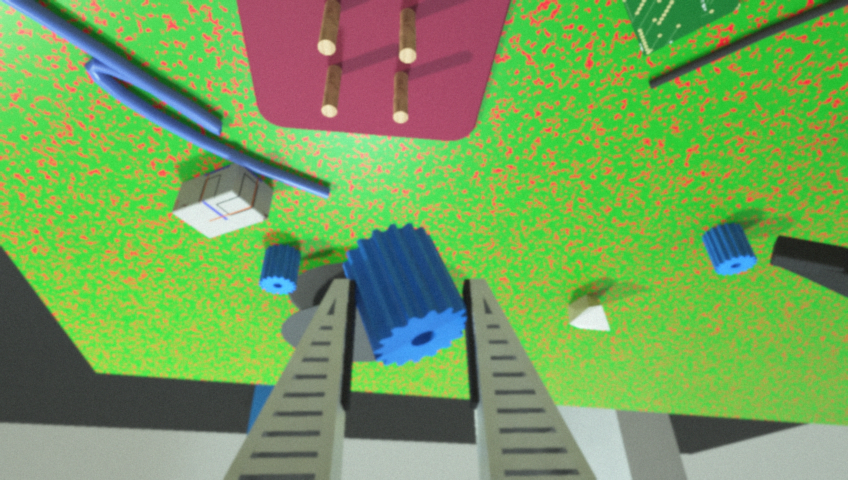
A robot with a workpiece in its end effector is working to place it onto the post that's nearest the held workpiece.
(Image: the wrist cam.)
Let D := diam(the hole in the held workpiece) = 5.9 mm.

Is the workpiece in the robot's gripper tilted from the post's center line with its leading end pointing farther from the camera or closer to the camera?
Farther
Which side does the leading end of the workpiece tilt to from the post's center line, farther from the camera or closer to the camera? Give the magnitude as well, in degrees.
4° farther
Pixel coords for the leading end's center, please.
[387, 254]
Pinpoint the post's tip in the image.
[407, 55]
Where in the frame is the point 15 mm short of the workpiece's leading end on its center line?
[409, 304]
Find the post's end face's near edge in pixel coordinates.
[407, 48]
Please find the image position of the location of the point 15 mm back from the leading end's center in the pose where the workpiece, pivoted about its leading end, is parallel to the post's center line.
[386, 310]
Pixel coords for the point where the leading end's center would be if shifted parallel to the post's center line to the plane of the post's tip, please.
[393, 56]
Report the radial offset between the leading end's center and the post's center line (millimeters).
5
